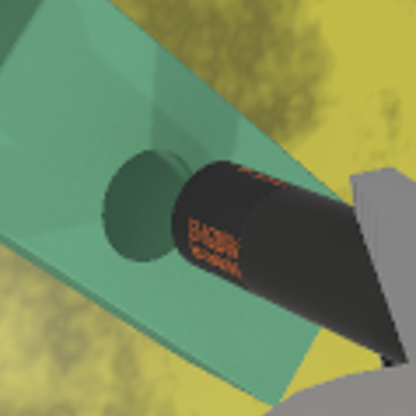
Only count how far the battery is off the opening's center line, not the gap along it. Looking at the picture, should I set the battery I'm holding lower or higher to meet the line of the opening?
lower
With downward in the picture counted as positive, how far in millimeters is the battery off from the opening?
-2 mm
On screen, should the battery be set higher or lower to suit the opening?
lower
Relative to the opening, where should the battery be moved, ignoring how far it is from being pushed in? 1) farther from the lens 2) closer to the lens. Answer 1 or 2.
2
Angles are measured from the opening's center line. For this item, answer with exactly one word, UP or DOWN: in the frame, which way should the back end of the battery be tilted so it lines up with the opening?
UP
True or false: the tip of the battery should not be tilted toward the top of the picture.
True
